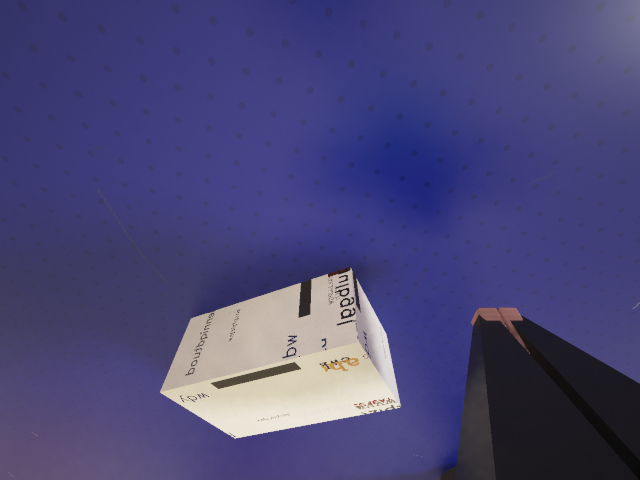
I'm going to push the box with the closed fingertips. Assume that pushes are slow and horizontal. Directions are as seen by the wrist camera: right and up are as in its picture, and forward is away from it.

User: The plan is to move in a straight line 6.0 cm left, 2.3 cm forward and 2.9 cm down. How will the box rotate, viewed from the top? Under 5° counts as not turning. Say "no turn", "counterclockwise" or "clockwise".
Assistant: no turn
